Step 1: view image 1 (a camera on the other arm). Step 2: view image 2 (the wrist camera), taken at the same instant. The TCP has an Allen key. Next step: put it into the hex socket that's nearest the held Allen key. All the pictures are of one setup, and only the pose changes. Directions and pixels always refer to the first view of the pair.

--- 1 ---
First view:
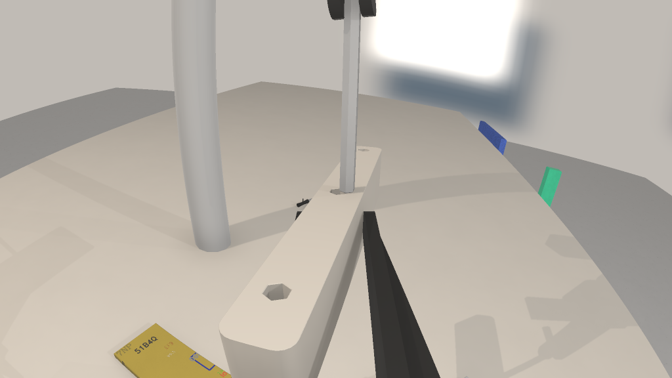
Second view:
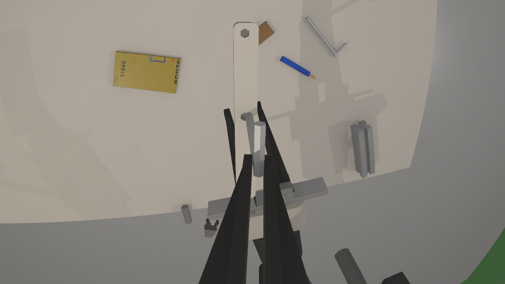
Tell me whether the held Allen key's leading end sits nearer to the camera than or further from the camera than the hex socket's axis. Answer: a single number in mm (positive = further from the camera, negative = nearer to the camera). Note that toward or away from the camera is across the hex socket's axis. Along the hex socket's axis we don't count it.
0.6

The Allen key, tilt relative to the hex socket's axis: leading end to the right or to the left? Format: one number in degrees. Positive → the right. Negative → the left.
0
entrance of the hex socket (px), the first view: (338, 191)
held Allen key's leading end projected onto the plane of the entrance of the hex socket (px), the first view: (347, 191)
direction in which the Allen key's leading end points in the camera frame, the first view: [-0.02, 0.93, 0.37]

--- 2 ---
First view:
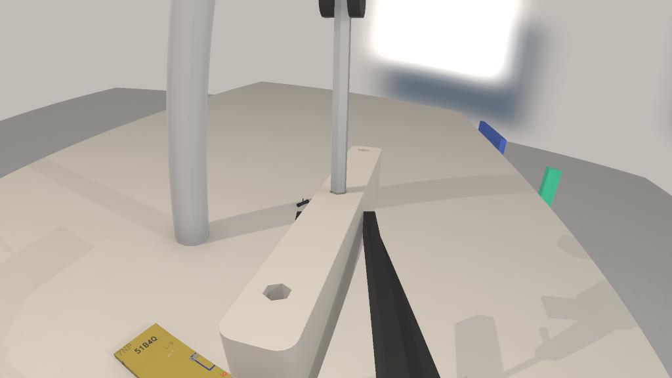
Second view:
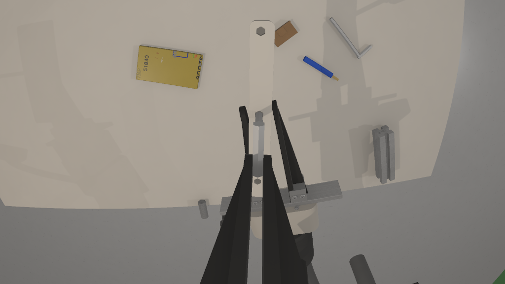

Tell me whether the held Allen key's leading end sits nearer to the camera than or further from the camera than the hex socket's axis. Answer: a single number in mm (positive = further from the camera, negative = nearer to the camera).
0.0

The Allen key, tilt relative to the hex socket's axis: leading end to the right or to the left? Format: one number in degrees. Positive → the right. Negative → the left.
0
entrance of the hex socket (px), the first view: (338, 191)
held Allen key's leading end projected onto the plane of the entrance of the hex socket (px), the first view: (338, 191)
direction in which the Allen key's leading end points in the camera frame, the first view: [-0.02, 0.93, 0.37]

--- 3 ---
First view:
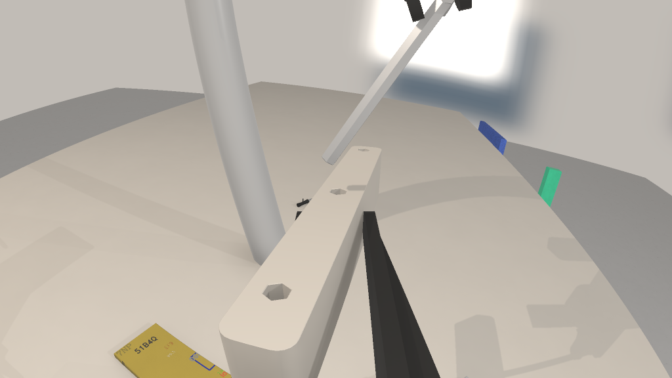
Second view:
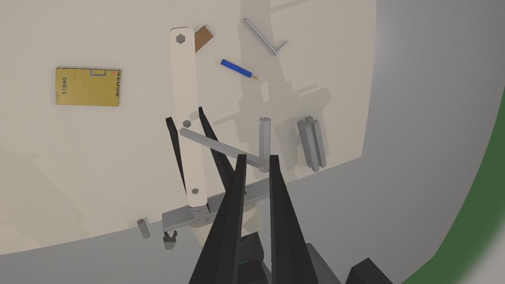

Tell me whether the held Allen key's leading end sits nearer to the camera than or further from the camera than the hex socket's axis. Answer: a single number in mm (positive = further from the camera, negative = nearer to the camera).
0.8

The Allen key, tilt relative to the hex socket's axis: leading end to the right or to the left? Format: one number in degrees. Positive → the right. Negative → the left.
-32
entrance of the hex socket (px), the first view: (338, 191)
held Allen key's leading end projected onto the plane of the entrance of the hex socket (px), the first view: (327, 190)
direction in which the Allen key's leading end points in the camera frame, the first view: [-0.55, 0.74, 0.39]

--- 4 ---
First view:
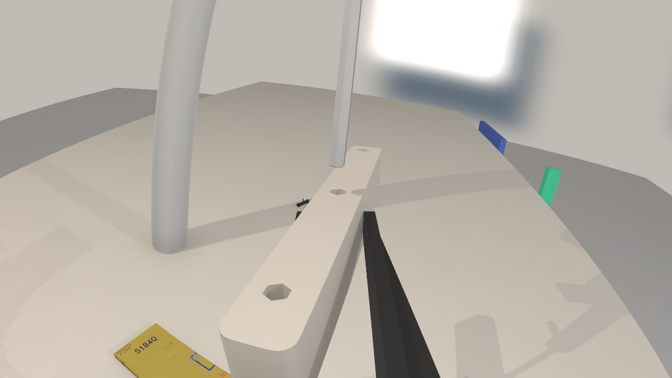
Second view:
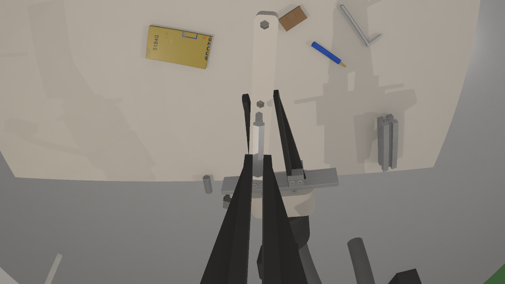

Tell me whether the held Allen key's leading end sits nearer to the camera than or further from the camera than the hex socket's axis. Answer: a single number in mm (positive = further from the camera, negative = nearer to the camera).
-3.7

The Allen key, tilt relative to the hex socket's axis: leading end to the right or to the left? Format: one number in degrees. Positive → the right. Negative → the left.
-4
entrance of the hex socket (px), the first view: (338, 191)
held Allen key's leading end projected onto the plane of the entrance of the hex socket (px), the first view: (335, 194)
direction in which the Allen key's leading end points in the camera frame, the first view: [-0.10, 0.95, 0.29]

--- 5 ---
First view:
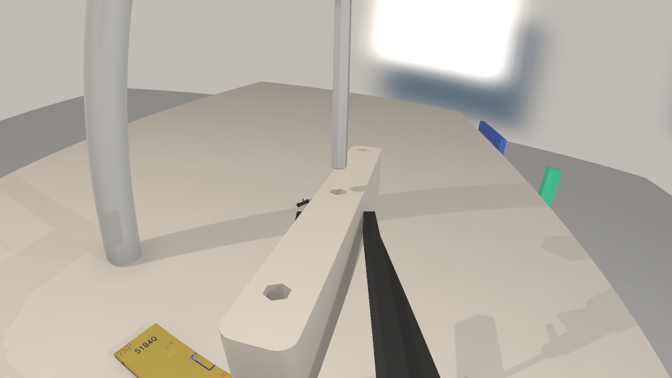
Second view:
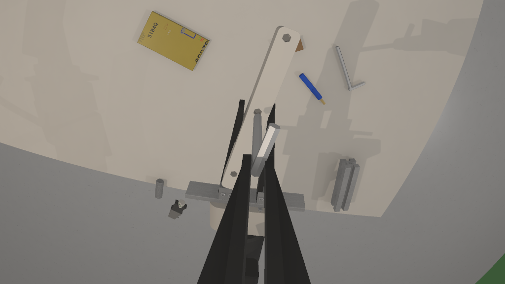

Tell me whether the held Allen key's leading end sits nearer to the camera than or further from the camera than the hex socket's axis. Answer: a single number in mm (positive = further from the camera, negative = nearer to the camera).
0.1

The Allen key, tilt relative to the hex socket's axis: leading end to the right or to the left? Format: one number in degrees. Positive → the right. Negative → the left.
0
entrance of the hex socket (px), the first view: (338, 191)
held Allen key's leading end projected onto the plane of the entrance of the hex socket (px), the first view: (338, 191)
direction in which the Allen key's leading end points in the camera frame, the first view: [-0.02, 0.93, 0.37]
